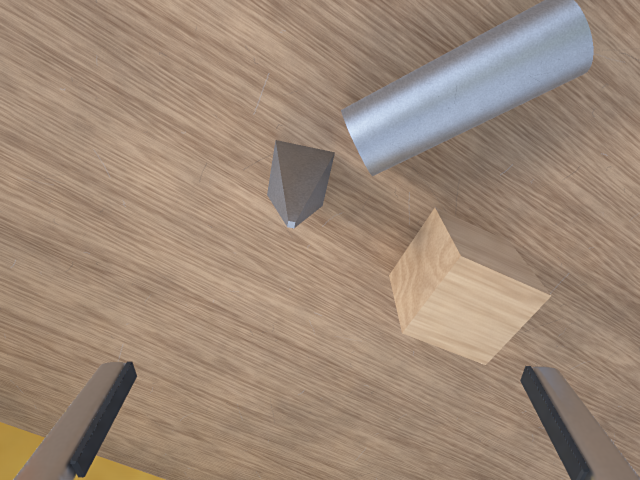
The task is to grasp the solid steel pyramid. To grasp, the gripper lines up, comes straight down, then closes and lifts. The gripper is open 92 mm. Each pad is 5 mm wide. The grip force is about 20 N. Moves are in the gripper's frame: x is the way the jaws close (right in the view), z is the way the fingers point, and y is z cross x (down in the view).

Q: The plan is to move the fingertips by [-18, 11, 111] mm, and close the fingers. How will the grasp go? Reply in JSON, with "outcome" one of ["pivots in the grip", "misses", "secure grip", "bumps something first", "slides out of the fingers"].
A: {"outcome": "misses"}
